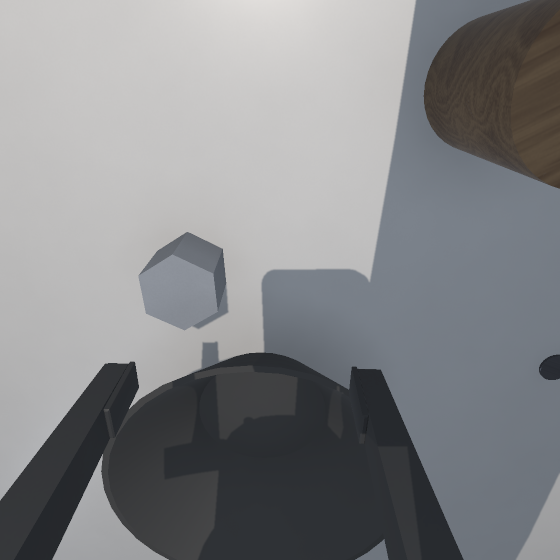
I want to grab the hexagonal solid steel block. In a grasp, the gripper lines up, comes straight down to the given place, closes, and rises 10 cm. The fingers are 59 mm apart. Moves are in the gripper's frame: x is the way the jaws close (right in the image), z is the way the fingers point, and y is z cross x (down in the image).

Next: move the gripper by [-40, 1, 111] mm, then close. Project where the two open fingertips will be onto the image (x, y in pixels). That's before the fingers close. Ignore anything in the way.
[130, 238] and [243, 240]

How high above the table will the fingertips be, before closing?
13 mm

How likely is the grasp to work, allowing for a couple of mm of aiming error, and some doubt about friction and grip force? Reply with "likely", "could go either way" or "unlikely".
unlikely
